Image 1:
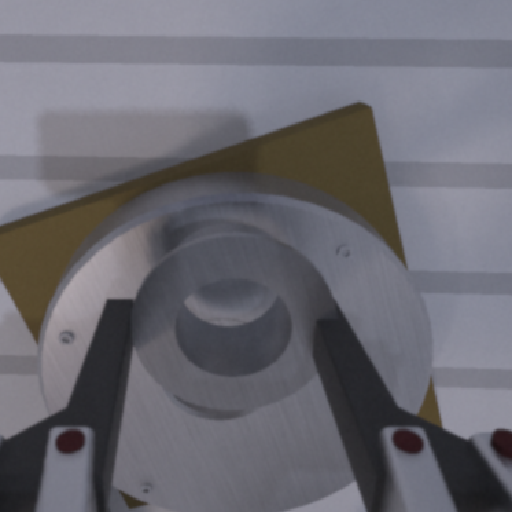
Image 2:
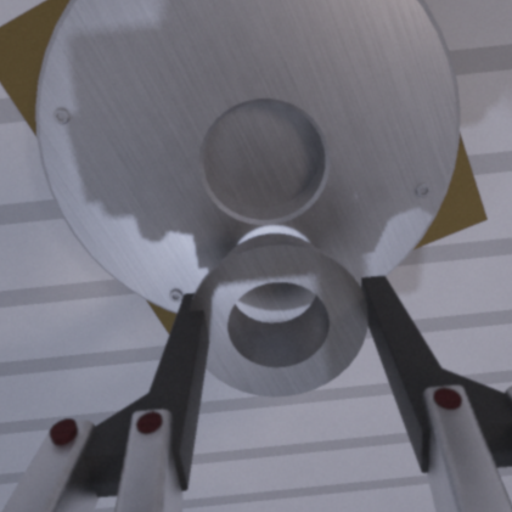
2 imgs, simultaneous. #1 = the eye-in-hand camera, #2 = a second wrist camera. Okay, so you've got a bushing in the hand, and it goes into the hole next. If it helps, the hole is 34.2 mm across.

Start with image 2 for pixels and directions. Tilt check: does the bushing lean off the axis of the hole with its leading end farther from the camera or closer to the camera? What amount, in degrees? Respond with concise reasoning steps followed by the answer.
Leading end at [274, 285]
20 mm back along its center line: [278, 326]
If it were straight, that would be at [276, 327]
The difference has a component of 0.7 px closer to the camera
At about 3.32 px/mm, that's 0.7 / 3.32 = 0.2 mm
Its tail end leans asin(0.2 / 20) = 1° that way, so its leading end points farther from the camera
So: farther, 1°
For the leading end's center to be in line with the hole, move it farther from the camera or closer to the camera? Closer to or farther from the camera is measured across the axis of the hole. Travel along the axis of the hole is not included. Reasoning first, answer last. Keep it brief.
Image 2: leading end at [274, 285], hole at [264, 165]
Image 1: leading end at [229, 283], hole at [221, 371]
Let g be the gap along the axis, d the offset away from image 2's camera, and s the offset to the right in image 2
s ≈ 0.6 mm
In image 2 it looks 34.8 mm out along the axis: 0.29 g + 0.96 d - 0.01 s = 34.8
In image 1 it looks -21.2 mm out along the axis: 0.62 g - 0.77 d - 0.11 s = -21.2
Solving: g = 8.0 mm, d = 33.9 mm
So: closer
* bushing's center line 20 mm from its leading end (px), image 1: [233, 329]
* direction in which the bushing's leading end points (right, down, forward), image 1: [0.02, -0.40, 0.92]
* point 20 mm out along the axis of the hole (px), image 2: [265, 189]
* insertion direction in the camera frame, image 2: [0.00, -0.39, 0.92]
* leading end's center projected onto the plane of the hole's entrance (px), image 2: [273, 271]
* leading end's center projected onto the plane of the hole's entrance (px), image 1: [226, 268]
